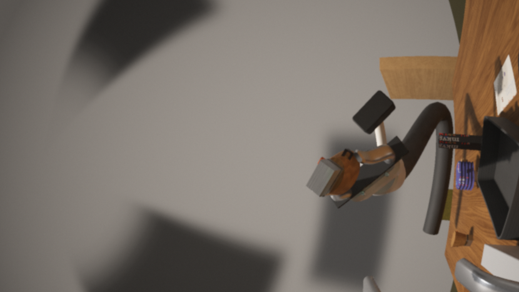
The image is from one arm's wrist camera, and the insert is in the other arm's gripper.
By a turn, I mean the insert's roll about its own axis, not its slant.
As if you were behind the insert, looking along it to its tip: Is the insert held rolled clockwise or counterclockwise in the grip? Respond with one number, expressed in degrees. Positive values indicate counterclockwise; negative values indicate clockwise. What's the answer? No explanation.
-18
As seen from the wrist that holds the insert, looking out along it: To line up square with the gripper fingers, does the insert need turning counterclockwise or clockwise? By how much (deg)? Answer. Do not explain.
Counterclockwise, 18°
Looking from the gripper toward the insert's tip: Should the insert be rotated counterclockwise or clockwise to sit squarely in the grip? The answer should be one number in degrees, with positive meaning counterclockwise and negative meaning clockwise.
18
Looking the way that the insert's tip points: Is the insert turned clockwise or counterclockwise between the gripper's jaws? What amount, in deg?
Clockwise, 18°
